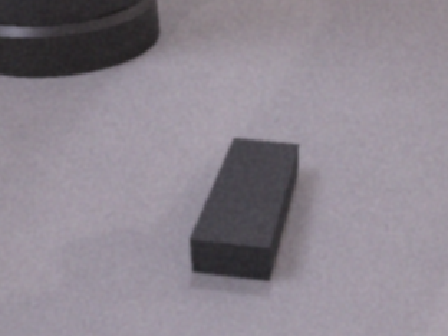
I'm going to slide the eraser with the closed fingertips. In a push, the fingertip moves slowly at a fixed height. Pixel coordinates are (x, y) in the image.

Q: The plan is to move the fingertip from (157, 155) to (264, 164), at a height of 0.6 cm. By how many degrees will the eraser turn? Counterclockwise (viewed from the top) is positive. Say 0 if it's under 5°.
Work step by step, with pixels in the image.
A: In the image, it goes mostly right.
The center of mass is at (250, 202).
The push's line passes above the center of mass.
Pushing right, above the center of mass, turns it clockwise.
Answer: -32
